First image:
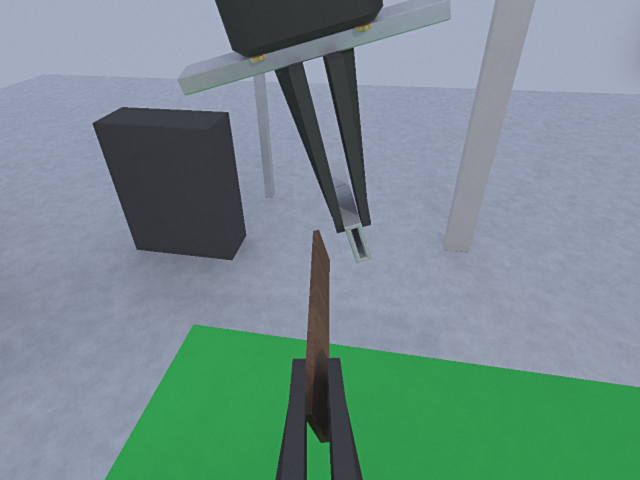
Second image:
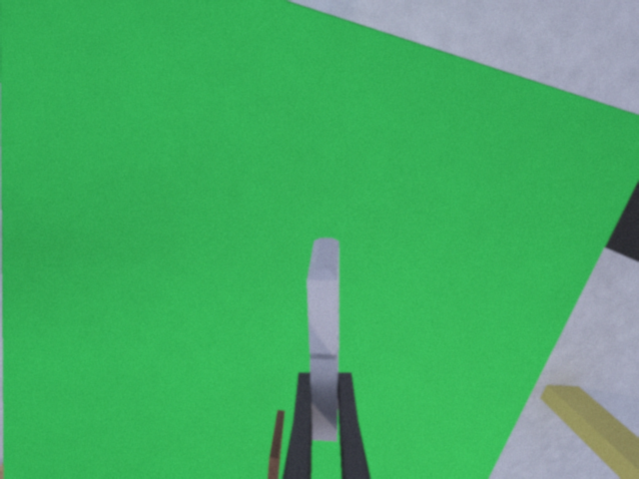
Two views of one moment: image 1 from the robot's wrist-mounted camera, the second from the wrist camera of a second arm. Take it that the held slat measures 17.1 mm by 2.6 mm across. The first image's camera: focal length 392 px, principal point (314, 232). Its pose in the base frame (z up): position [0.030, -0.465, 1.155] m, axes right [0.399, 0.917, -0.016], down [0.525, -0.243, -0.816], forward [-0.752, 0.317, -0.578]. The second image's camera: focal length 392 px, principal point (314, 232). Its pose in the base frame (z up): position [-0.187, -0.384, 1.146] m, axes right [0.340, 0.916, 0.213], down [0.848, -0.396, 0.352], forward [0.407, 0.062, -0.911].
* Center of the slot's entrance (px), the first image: (358, 244)
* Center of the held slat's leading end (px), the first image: (321, 245)
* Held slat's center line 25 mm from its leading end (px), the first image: (320, 289)
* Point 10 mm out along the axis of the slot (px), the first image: (363, 260)
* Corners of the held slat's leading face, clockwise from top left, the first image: (312, 230), (319, 229), (329, 259), (324, 260)
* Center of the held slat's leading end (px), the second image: (277, 432)
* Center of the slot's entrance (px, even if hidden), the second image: (326, 411)
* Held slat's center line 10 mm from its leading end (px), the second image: (275, 454)
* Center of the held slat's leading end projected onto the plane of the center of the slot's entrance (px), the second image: (277, 428)
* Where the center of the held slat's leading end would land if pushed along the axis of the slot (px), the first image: (321, 242)
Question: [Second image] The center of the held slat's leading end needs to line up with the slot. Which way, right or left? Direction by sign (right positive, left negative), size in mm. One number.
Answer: 15.7
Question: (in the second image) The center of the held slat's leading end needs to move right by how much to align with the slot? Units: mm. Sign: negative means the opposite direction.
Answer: 15.7
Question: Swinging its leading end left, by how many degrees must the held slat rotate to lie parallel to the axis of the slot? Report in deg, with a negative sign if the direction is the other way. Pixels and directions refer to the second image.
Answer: 7
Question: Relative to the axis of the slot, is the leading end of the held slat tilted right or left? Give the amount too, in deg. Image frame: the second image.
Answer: 7 degrees right
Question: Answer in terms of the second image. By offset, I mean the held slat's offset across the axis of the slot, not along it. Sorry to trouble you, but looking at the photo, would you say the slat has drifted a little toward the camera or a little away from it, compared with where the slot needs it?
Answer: toward
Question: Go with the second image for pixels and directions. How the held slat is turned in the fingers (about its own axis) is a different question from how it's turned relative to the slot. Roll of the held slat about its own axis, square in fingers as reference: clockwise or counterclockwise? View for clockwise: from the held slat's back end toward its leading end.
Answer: Counterclockwise
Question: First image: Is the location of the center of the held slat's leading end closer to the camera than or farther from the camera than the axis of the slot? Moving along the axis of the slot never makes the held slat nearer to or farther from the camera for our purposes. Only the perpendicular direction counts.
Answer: Closer
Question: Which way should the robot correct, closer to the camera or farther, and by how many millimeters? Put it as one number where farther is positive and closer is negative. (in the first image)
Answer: +5.6 mm
